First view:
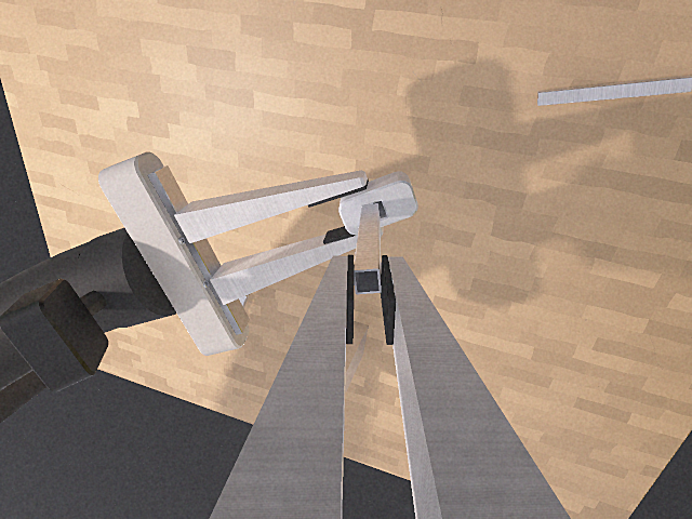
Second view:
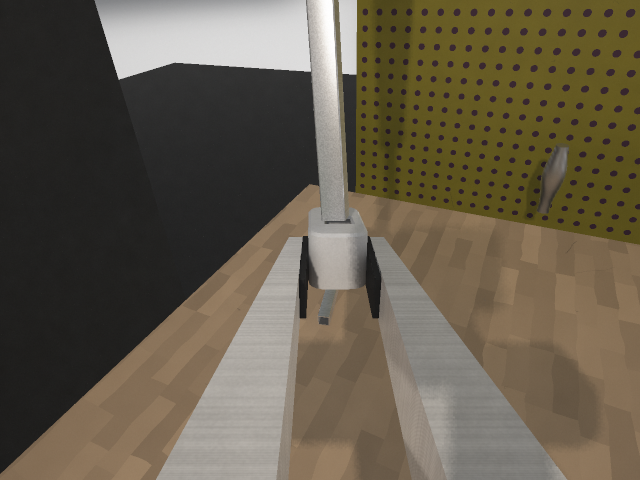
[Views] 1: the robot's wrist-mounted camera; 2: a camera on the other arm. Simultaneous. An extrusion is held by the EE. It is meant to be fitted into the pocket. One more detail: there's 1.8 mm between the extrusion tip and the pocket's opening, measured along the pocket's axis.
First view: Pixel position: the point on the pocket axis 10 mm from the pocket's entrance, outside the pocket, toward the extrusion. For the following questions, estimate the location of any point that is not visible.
[376, 217]
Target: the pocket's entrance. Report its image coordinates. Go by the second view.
[338, 219]
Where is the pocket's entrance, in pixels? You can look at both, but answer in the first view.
[375, 212]
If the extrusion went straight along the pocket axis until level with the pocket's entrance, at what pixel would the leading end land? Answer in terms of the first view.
[370, 211]
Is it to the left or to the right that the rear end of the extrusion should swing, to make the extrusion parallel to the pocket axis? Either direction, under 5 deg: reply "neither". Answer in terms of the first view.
neither
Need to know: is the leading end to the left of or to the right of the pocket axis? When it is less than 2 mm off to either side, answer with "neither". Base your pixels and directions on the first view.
left
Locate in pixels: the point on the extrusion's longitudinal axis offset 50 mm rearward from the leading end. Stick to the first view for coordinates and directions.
[369, 240]
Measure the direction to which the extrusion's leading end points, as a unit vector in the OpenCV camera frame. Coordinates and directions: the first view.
[0.07, -0.36, 0.93]
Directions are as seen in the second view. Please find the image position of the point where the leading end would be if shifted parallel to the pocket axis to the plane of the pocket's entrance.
[335, 221]
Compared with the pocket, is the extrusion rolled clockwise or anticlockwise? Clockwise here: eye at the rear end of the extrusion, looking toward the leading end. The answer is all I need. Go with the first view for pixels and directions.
clockwise
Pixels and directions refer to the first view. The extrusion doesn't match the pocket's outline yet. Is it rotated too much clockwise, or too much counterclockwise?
It's rotated too much clockwise.
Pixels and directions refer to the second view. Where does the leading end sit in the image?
[335, 217]
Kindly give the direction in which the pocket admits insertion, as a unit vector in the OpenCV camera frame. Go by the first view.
[0.04, -0.42, 0.91]
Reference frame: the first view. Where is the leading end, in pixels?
[370, 212]
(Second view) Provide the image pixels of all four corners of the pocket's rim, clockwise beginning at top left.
[325, 216], [349, 216], [352, 223], [326, 223]
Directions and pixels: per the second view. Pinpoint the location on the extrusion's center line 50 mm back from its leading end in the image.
[327, 89]
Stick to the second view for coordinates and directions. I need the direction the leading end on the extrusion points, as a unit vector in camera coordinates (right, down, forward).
[0.07, 0.95, 0.31]
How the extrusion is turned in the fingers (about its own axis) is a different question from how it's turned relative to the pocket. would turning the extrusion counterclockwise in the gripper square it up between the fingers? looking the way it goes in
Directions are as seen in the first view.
no
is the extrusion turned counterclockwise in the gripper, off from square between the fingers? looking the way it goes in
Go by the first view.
yes
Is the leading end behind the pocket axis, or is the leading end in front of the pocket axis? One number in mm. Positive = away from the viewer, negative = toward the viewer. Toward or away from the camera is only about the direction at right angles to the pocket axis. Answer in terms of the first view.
-0.6
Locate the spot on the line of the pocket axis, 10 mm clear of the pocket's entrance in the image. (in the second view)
[339, 196]
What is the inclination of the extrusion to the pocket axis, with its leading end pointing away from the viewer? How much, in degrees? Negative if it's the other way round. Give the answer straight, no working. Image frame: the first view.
4
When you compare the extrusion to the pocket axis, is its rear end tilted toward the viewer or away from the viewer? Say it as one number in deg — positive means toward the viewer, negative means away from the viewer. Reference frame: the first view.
4
